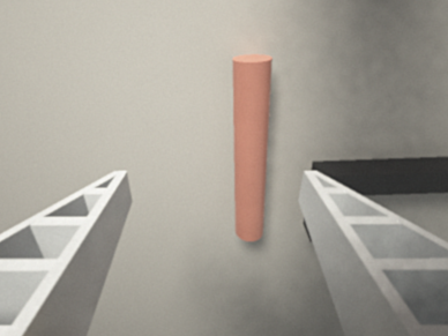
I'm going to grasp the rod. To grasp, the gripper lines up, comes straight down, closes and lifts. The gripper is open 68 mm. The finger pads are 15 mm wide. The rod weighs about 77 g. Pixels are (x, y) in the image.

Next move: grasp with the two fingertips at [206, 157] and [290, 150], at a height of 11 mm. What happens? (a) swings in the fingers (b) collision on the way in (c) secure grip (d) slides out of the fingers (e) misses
c
